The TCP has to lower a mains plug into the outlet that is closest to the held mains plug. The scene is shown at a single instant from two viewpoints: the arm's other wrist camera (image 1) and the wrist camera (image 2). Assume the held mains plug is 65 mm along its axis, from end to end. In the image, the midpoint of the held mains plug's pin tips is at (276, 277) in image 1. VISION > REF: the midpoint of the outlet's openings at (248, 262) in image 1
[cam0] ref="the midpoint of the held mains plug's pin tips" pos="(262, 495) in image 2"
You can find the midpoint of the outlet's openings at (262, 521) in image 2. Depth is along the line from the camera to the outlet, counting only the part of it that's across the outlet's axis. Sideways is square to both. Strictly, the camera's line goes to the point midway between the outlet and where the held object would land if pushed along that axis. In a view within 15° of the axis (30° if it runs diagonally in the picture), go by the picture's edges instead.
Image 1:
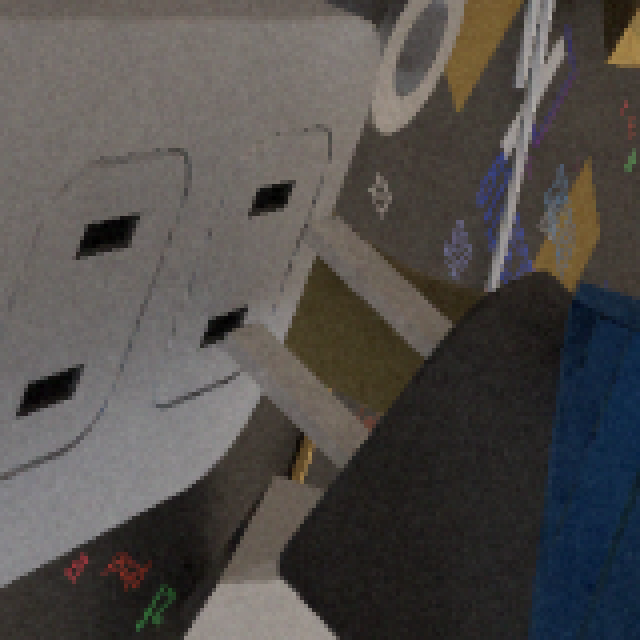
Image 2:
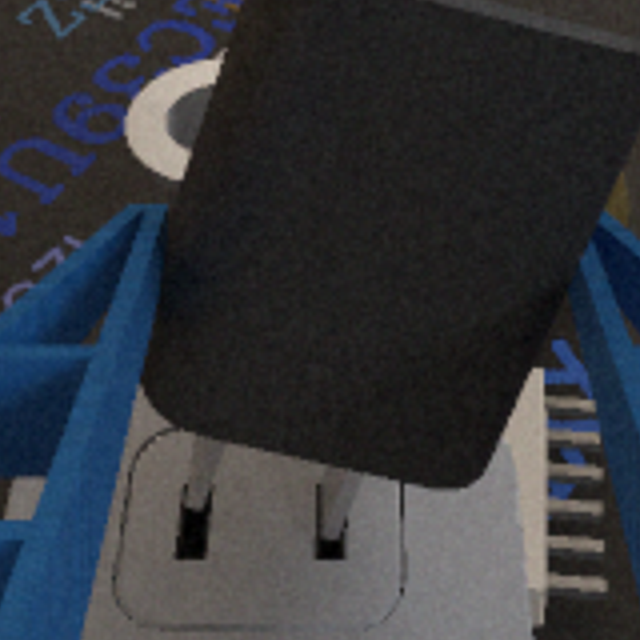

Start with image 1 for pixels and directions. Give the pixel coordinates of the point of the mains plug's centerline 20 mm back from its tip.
(433, 431)
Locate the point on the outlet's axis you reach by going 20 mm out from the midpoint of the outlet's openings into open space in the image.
(434, 357)
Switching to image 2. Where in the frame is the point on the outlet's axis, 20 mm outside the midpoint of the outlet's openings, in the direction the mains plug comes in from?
(258, 355)
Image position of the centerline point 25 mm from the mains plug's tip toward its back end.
(341, 294)
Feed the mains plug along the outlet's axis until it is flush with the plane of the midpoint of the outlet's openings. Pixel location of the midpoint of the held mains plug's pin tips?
(263, 521)
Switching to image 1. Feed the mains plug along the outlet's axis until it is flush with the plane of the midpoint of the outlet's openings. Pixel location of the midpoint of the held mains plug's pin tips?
(248, 262)
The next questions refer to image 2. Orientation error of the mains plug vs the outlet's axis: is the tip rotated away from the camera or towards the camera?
away
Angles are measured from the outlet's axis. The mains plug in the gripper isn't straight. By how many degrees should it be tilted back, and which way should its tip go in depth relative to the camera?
2°, tip toward the camera
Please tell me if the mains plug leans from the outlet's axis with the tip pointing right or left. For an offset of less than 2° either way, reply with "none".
left
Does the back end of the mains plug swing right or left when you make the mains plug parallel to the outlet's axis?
left
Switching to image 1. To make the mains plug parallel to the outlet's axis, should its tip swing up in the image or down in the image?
down
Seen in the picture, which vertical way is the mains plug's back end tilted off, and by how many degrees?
Down, 16°
